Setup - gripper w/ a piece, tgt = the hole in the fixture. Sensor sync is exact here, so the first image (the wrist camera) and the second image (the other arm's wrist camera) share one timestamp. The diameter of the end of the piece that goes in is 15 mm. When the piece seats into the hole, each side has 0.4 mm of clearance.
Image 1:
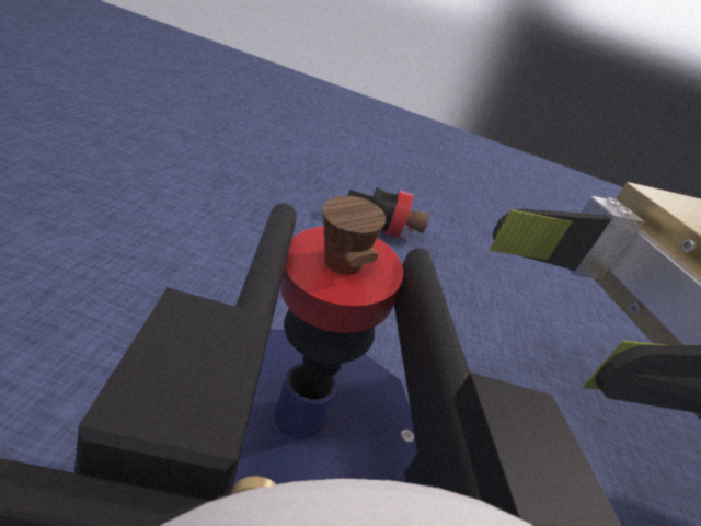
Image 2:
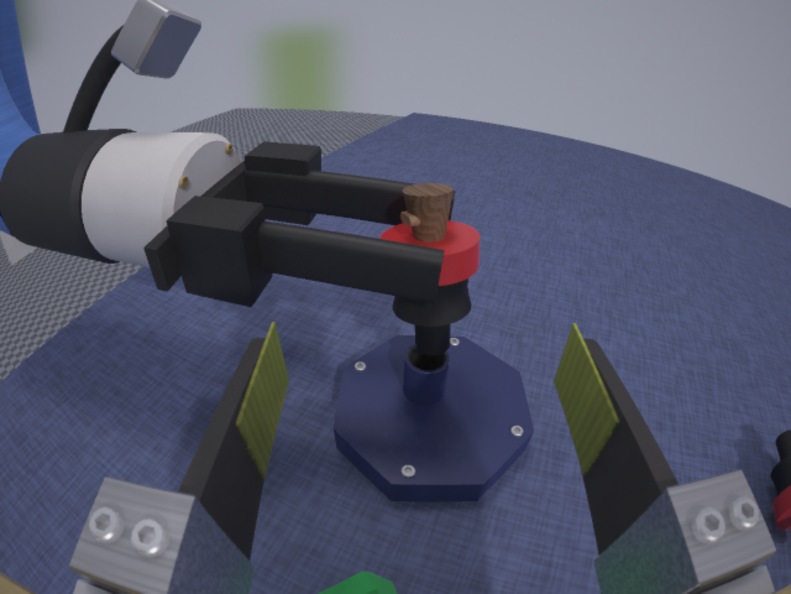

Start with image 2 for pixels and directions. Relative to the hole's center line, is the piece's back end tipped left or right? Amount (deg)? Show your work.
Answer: Leading end at (432, 345)
50 mm back along its center line: (429, 236)
If it were straight, that would be at (442, 243)
The difference has a component of 13.7 px left
At about 2.72 px/mm, that's 13.7 / 2.72 = 5.0 mm
Its back end leans asin(5.0 / 50) = 6° that way, so its leading end points right
Final answer: left, 6°

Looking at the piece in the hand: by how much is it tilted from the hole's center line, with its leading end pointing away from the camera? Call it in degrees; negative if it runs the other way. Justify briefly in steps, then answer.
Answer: If it were straight, the piece would be seen about 47° from end-on
It's seen about 54° from end-on
Its back end leans 54 - 47 = 7° away from the camera, so its leading end points toward the camera
Final answer: -7

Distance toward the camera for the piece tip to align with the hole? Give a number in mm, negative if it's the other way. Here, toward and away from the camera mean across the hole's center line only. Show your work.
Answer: Image 2: leading end at (432, 345), hole at (427, 356)
Image 1: leading end at (322, 362), hole at (311, 381)
Let g be the gap along the axis, d the offset away from image 2's camera, and s the offset to the right in image 2
s ≈ 2.1 mm
In image 2 it looks 5.0 mm out along the axis: 0.71 g + 0.7 d - 0.01 s = 5.0
In image 1 it looks 1.3 mm across the axis (right is positive): -0.97 d - 0.24 s = 1.3
Solving: g = 8.9 mm, d = -1.9 mm
Final answer: -1.9

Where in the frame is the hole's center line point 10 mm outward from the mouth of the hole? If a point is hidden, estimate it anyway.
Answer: (428, 340)

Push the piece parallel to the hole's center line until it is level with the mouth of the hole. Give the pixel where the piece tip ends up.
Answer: (431, 359)

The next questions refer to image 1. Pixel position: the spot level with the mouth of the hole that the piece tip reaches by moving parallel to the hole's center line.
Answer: (316, 377)

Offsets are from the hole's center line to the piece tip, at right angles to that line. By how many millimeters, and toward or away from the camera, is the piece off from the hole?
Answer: 2.4 mm away from the camera.

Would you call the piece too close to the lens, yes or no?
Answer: No

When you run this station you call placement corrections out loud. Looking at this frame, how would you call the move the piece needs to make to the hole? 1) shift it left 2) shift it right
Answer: 1

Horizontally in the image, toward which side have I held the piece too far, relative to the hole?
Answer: The right.
